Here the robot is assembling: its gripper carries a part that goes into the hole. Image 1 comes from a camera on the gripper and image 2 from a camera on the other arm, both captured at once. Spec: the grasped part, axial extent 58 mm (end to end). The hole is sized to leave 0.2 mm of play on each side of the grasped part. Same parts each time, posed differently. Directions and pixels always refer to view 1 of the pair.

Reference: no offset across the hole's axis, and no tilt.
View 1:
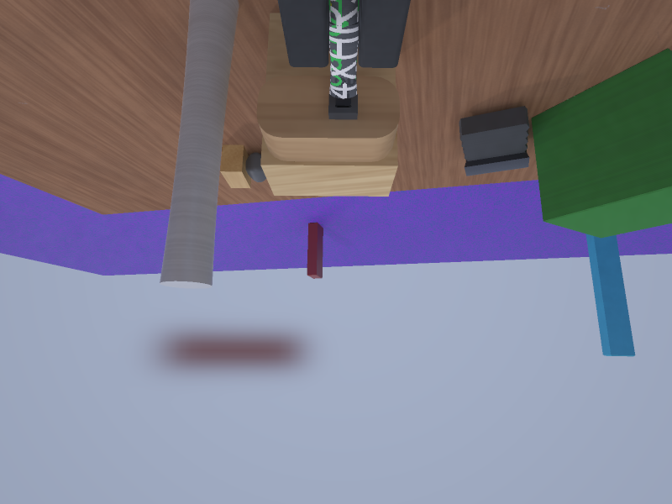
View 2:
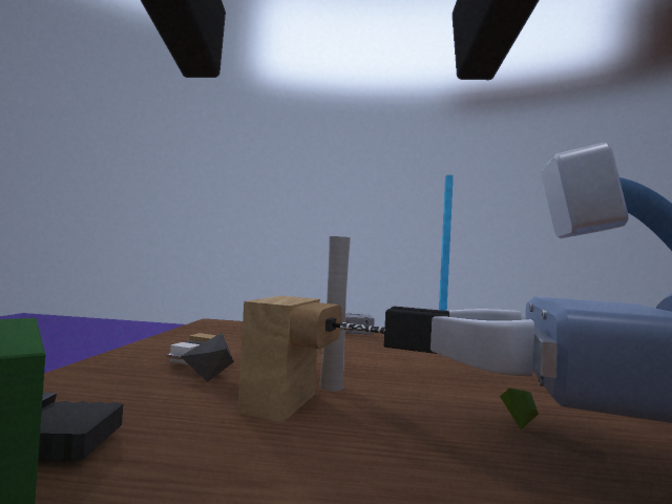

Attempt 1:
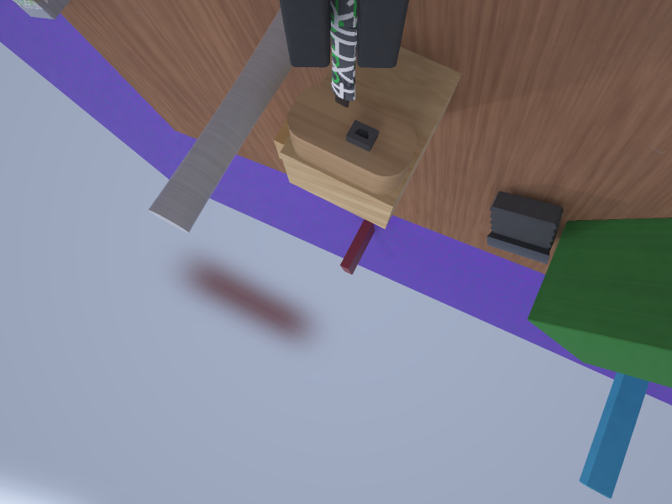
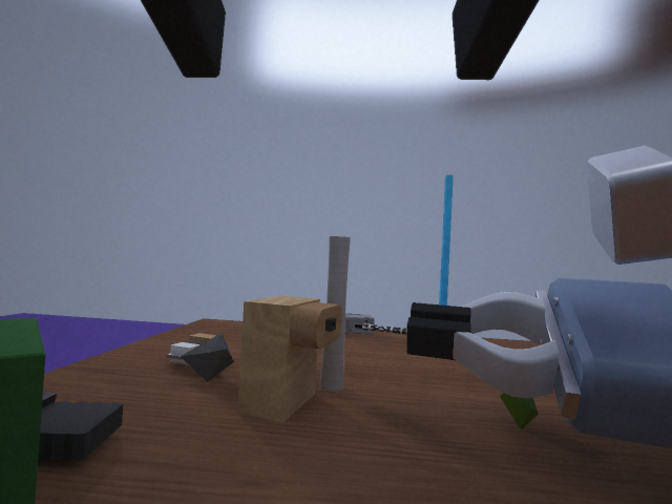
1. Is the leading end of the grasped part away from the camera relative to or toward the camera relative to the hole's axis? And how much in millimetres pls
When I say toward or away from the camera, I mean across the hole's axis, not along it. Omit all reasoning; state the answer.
away, 4 mm

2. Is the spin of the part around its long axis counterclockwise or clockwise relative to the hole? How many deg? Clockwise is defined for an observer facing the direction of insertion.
clockwise, 3.7°
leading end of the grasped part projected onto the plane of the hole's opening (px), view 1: [343, 122]
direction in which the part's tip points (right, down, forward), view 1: [0.00, 0.24, 0.97]
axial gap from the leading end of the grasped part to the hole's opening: 12 mm

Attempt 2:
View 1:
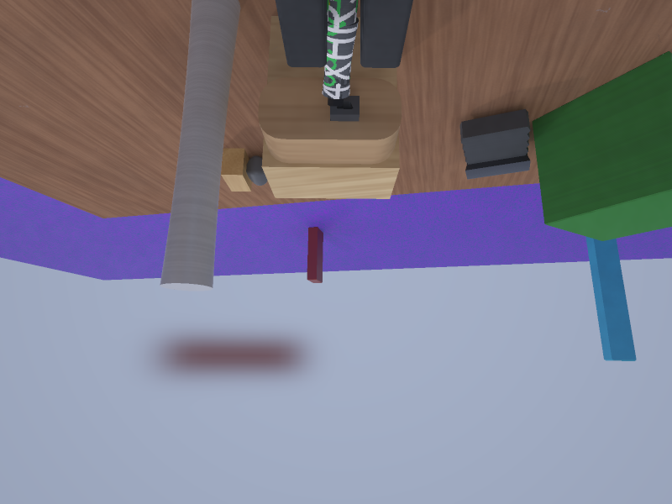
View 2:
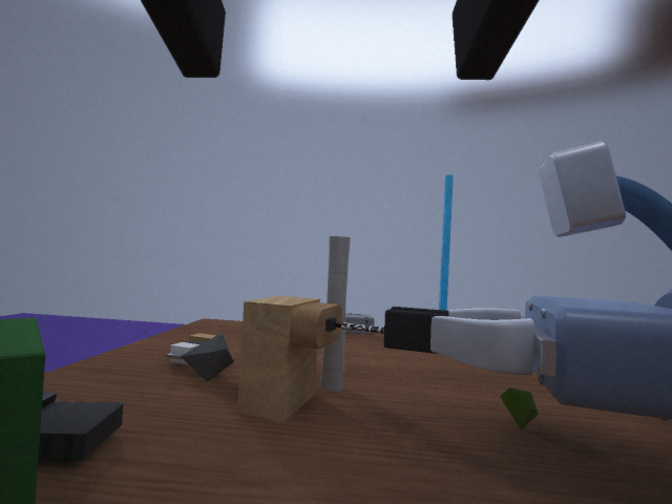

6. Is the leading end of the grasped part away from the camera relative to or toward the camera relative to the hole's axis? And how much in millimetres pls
0 mm

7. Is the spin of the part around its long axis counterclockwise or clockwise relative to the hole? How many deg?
0.0°
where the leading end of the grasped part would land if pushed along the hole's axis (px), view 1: [335, 104]
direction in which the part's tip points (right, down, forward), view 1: [-0.06, 0.24, 0.97]
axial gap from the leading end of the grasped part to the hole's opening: 0 mm
